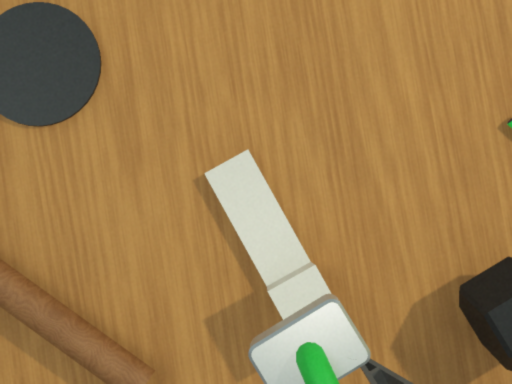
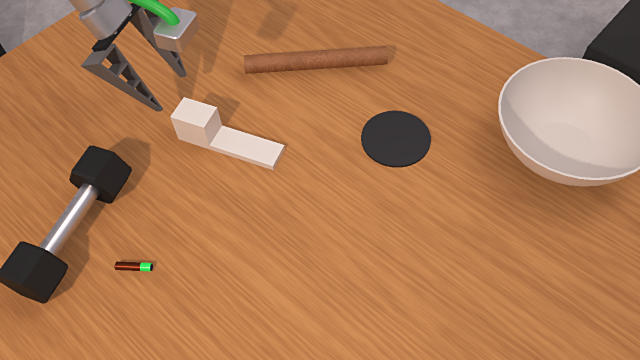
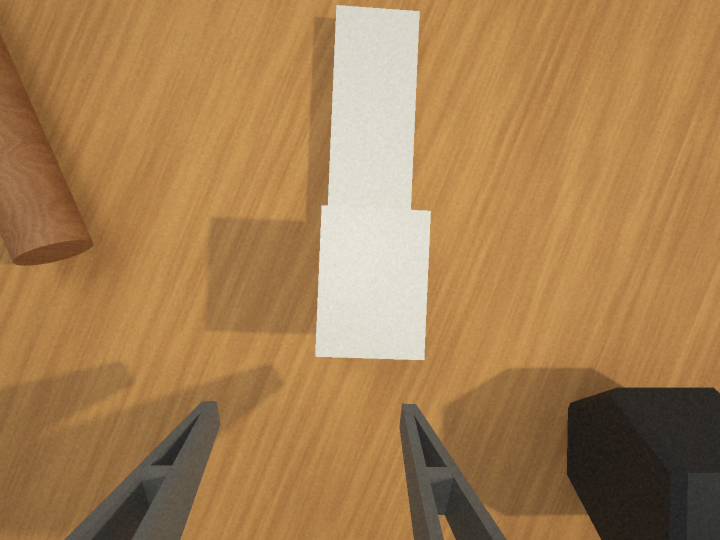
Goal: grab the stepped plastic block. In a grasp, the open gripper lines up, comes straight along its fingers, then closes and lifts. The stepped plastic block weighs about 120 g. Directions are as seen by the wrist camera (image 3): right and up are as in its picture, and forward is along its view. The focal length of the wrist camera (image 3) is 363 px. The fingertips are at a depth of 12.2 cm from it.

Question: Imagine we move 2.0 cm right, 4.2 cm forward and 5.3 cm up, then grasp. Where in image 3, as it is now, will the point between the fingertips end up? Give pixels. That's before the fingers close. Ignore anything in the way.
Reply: [367, 259]

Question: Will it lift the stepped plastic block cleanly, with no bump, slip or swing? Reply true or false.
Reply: true

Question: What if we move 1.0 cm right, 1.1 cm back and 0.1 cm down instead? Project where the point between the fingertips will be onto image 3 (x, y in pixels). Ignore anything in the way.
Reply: [338, 432]

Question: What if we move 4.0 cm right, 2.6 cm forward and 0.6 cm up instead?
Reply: [416, 373]

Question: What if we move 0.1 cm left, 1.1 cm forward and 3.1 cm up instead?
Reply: [311, 318]

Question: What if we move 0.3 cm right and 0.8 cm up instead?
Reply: [318, 388]

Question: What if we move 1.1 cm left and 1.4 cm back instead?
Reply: [266, 432]

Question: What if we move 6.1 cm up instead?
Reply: [310, 234]
